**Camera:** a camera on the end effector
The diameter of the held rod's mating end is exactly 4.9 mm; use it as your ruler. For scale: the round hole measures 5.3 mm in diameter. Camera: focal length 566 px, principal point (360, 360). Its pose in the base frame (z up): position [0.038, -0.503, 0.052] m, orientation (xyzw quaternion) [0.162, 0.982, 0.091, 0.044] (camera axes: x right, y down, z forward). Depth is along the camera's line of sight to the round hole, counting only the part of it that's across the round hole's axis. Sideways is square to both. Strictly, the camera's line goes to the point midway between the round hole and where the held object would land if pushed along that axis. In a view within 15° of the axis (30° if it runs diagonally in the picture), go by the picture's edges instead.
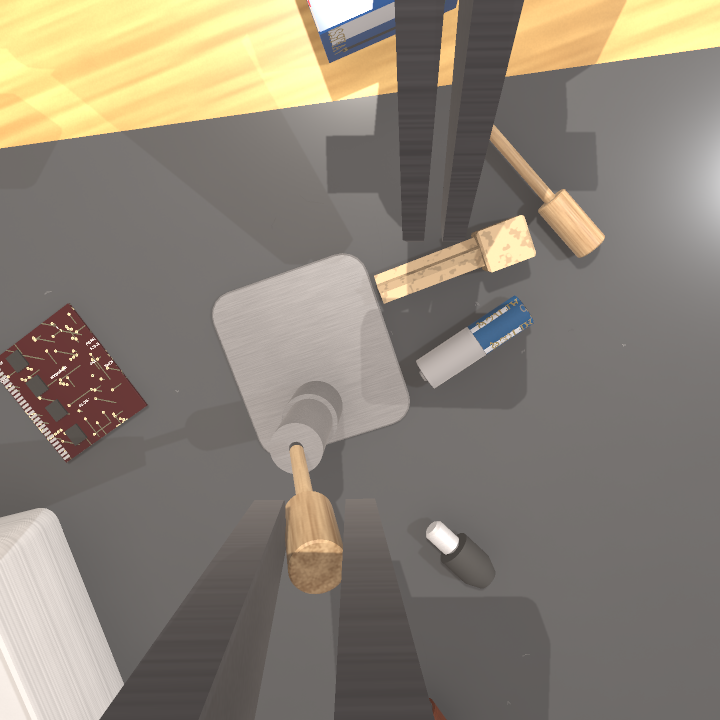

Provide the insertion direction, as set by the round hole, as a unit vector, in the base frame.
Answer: [0.00, 0.00, -1.00]
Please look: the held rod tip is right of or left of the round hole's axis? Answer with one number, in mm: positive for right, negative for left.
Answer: +0.6
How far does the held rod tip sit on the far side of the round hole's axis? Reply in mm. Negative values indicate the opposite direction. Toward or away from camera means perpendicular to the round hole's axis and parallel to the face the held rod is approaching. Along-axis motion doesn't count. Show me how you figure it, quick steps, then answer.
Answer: Tip at (296, 451), round hole at (296, 448)
Gap along the axis ≈ 7.6 mm
Pushed straight in, it lands at (300, 444)
Its miss has a component of 6.1 px closer to the camera
Scale that way ≈ 2.68 px/mm
Offset = 6.1 / 2.68 = 2.3 mm
=> -2.3
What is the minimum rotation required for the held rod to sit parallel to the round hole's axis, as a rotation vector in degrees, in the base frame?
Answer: [5, 12, 0]
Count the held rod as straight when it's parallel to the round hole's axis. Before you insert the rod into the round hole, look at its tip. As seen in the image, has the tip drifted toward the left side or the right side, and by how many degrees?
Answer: The left side, 12 degrees
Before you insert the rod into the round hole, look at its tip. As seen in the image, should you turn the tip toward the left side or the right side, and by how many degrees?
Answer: The right side, 12 degrees
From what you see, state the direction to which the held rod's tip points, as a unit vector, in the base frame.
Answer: [0.21, -0.08, -0.97]
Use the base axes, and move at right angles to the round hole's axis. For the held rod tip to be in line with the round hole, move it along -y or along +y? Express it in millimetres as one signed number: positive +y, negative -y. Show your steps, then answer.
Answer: Move right ≈ -0.6 mm, along [-0.71, 0.70, 0.00]
Move farther from the camera ≈ 2.3 mm, along [0.70, 0.71, 0.00]
y: -0.6 × 0.7 + 2.3 × 0.71 = 1.2 mm
=> +1.2
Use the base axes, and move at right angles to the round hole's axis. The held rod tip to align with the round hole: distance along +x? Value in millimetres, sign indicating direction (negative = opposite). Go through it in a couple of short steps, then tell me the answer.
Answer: Move right ≈ -0.6 mm, along [-0.71, 0.70, 0.00]
Move farther from the camera ≈ 2.3 mm, along [0.70, 0.71, 0.00]
x: -0.6 × -0.71 + 2.3 × 0.7 = 2.0 mm
=> +2.0
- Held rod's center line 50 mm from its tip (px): (309, 521)
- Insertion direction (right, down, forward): [0.06, -0.19, 0.98]
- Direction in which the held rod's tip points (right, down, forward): [-0.17, -0.20, 0.97]
